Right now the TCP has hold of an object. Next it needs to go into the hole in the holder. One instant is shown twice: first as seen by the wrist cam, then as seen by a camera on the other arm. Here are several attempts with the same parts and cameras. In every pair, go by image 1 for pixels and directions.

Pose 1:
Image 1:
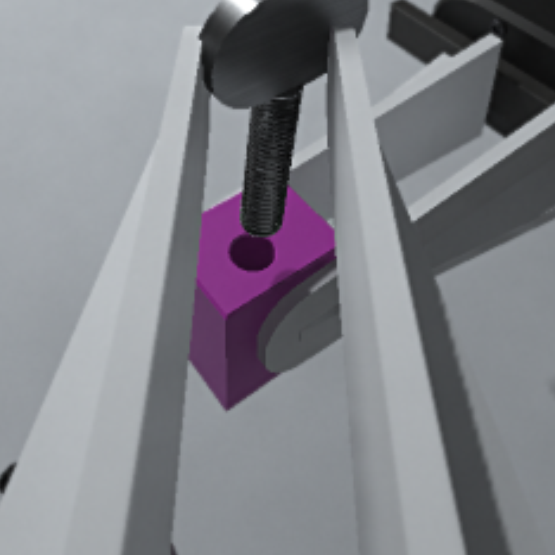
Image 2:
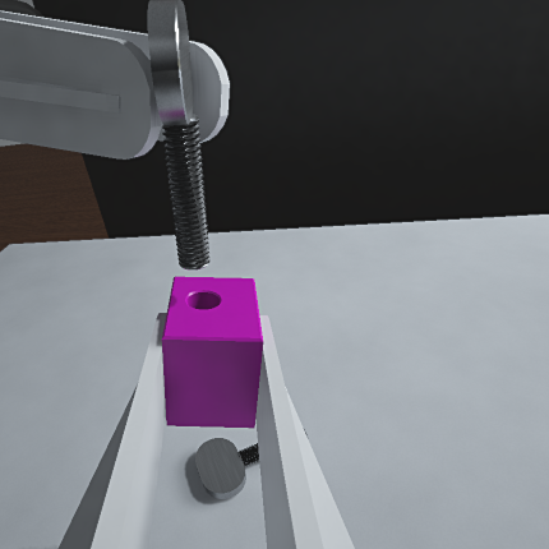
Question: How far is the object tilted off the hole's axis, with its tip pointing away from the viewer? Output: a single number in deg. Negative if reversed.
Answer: 3.4

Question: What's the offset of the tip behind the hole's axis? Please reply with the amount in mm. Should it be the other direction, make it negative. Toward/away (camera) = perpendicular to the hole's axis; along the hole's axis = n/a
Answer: -2

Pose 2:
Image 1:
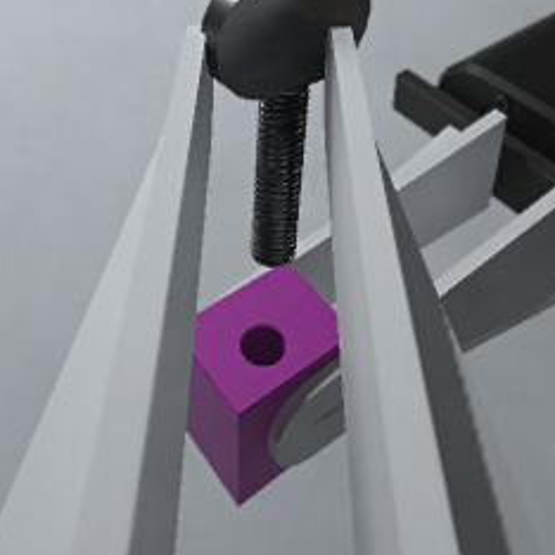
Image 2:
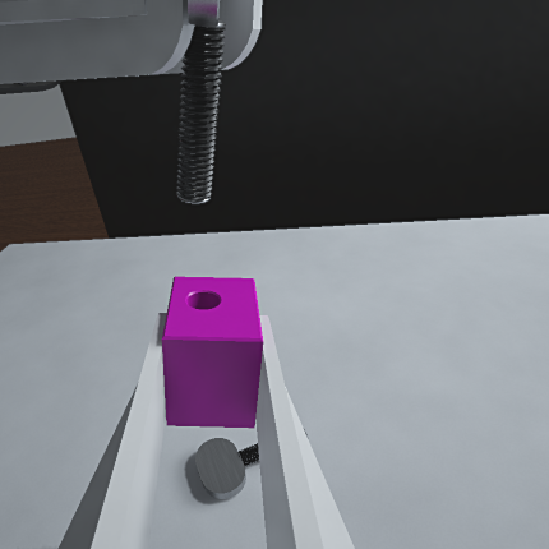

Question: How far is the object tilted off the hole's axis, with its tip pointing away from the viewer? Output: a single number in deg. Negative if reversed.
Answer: -6.9

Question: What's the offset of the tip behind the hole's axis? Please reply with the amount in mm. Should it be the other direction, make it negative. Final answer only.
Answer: -2

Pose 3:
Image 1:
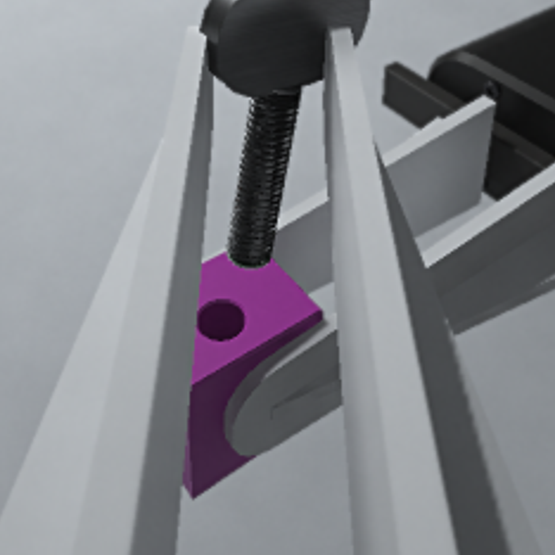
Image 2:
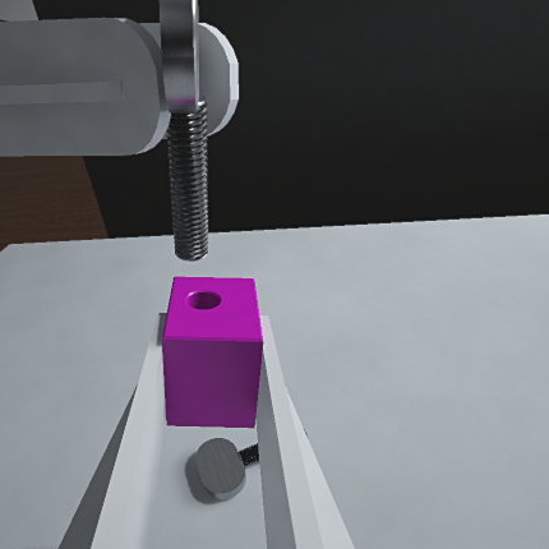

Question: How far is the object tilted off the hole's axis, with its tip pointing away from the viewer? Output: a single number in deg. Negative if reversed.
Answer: -4.1

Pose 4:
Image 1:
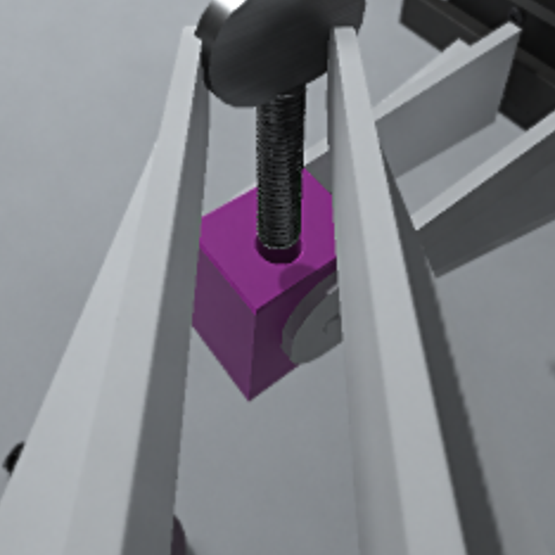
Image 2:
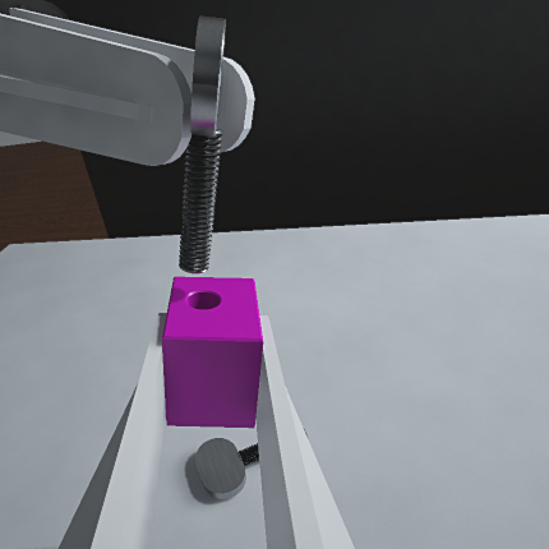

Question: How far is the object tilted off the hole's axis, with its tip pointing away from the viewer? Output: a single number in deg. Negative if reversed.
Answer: -3.0

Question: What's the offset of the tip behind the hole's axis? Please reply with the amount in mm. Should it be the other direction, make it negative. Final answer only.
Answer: -4

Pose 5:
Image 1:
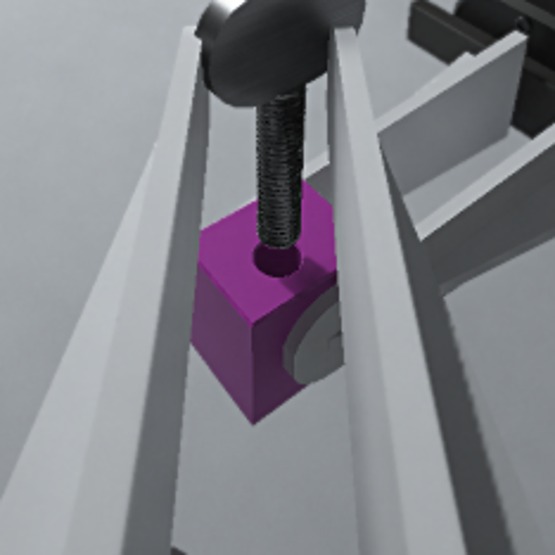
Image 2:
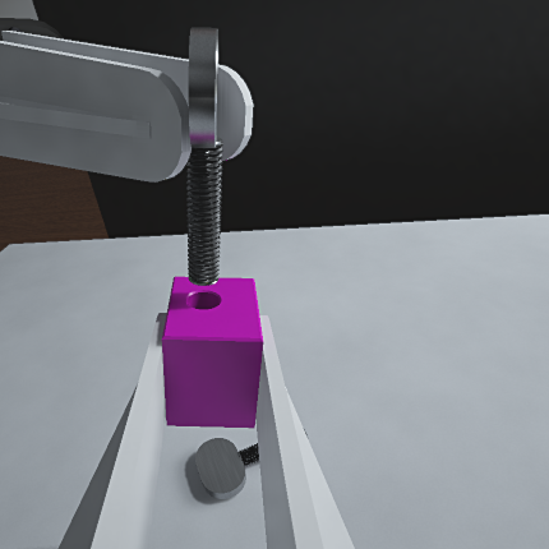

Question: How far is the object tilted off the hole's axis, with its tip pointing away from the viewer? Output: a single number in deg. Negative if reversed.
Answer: 0.0

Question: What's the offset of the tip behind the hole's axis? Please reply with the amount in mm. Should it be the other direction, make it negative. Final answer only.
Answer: 0
